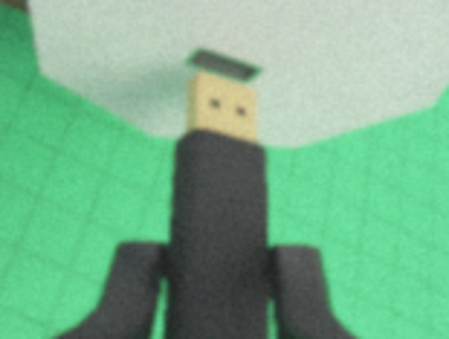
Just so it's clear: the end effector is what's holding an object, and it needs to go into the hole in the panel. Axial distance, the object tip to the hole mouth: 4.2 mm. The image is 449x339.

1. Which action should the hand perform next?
It's lined up and straight, so guide it straight in.
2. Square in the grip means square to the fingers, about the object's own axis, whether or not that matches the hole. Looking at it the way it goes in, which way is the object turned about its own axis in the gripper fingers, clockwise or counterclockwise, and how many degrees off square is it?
31° clockwise
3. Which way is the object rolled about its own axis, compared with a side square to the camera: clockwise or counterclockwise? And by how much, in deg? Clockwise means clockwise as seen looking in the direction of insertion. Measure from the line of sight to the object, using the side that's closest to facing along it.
29° clockwise
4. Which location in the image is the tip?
[222, 85]
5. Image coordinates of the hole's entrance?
[223, 65]
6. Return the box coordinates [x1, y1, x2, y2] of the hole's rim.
[187, 49, 260, 81]
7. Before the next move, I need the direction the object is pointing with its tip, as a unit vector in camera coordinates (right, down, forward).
[0.04, -0.84, 0.55]
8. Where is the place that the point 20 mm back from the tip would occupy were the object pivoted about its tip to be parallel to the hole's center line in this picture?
[219, 189]
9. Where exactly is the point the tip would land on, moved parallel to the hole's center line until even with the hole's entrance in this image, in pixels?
[222, 65]
